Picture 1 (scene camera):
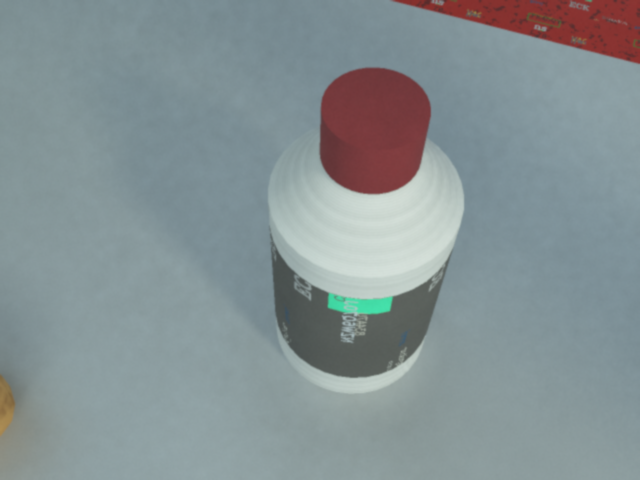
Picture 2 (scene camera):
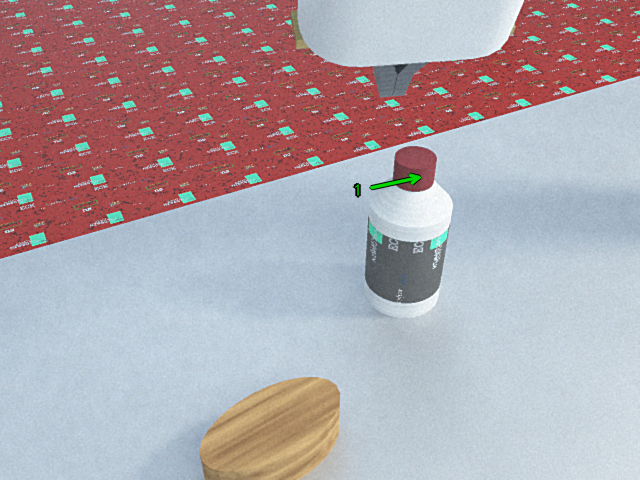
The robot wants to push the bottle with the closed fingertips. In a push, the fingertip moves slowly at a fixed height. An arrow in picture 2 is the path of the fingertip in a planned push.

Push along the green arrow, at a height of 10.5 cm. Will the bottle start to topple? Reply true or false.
true
